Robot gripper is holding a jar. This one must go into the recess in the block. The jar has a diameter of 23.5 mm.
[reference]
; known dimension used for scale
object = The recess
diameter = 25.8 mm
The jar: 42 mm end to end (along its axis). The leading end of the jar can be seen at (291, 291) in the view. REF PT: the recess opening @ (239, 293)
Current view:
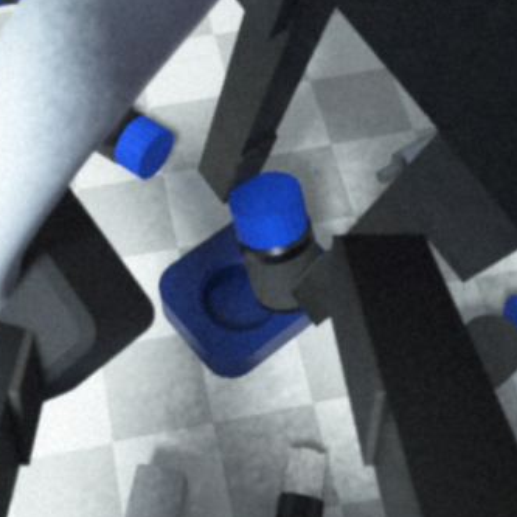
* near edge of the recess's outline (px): (236, 327)
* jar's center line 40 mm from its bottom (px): (265, 199)
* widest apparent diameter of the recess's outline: 73 px
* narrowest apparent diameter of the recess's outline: 65 px
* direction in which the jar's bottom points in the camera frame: [0.27, 0.72, 0.64]
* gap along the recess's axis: 15.0 mm
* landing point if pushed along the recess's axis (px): (288, 311)
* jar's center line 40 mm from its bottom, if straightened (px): (300, 230)

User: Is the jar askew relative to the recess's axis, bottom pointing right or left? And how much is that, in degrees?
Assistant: right, 16 deg

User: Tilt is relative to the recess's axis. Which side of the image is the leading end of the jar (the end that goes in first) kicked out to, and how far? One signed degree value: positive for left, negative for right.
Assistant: -16°

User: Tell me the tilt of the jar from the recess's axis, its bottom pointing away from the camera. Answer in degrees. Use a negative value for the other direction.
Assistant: -18

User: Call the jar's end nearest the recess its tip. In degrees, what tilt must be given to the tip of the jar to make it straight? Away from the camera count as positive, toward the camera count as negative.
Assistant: +18°

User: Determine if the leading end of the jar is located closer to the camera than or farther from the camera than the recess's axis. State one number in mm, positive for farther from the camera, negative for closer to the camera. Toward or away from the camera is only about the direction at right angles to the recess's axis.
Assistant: -4.9

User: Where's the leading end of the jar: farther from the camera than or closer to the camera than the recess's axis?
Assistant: closer
